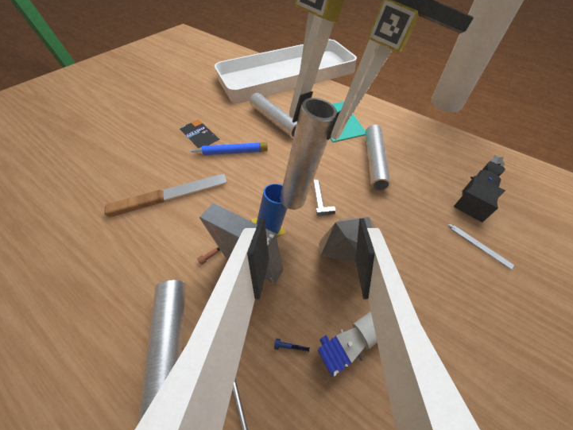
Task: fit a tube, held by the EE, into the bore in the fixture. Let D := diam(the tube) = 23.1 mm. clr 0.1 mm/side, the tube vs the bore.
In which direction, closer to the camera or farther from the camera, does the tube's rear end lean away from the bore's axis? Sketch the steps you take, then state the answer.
Tip at [292, 199]
50 mm back along its center line: [304, 160]
If it were straight, that would be at [307, 155]
The difference has a component of 5.8 px closer to the camera
At about 0.75 px/mm, that's 5.8 / 0.75 = 7.7 mm
Its rear end leans asin(7.7 / 50) = 9° that way, so its tip points farther from the camera
So: closer
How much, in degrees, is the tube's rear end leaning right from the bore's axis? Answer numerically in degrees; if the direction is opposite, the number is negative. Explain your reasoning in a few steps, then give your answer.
Tip at [292, 199]
50 mm back along its center line: [304, 160]
If it were straight, that would be at [307, 155]
The difference has a component of 2.1 px left
At about 1.32 px/mm, that's 2.1 / 1.32 = 1.6 mm
Its rear end leans asin(1.6 / 50) = 2° that way, so its tip points right
So: -2
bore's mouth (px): [277, 193]
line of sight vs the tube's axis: 37°
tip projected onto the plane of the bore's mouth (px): [292, 200]
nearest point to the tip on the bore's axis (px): [278, 191]
